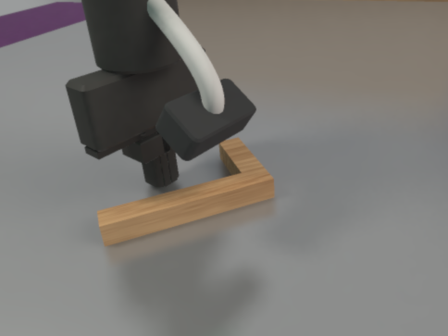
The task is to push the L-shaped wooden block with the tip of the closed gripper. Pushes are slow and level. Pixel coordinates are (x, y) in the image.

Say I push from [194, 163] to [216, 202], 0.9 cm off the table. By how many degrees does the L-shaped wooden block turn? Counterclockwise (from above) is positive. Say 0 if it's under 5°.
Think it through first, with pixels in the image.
In the image, it goes mostly down.
The center of mass is at [208, 189].
The push's line passes through the center of mass.
Pushing down, through the center of mass, slides it with almost no turn.
Answer: 0
